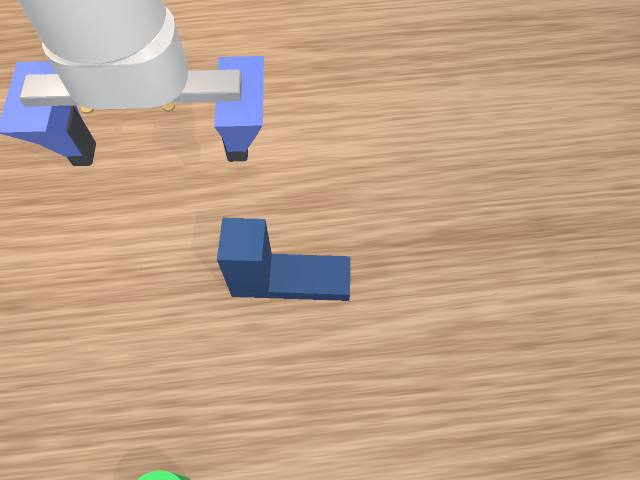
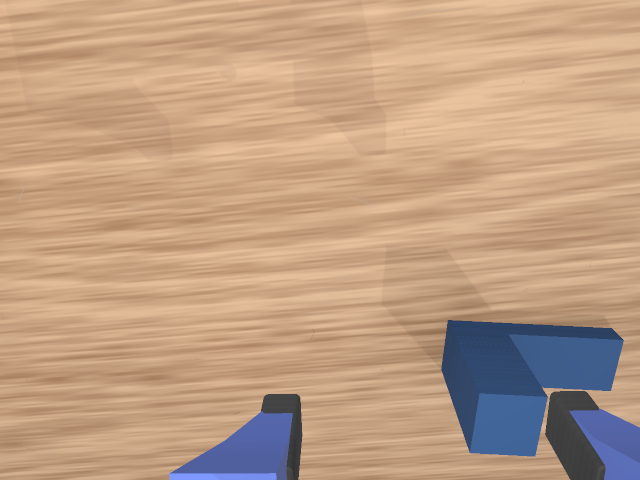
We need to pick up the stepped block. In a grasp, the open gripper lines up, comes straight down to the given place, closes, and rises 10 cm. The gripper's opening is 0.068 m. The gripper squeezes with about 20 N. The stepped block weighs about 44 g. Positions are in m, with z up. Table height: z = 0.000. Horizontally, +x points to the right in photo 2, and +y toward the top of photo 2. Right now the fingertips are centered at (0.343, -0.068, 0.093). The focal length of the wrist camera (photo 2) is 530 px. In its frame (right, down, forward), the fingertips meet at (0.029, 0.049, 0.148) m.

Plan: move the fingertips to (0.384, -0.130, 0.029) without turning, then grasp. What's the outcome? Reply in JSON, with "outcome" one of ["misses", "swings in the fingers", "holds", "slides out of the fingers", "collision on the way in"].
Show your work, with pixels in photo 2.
Open fingertips: (405, 443) and (566, 442)
Their height above the table: 0.029 m
Way in: clear.
Between the pads: nothing. They close 0.010 m to the side of it.
Answer: {"outcome": "misses"}
